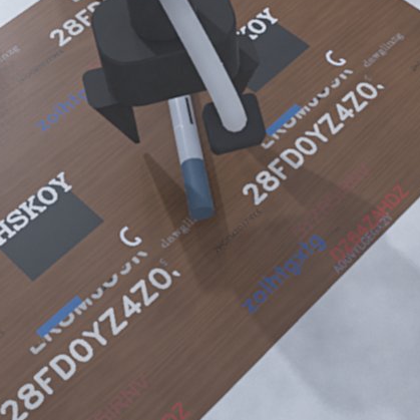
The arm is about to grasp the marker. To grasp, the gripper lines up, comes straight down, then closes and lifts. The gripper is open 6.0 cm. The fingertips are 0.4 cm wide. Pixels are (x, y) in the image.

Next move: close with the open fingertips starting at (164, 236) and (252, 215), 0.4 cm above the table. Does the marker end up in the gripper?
No.
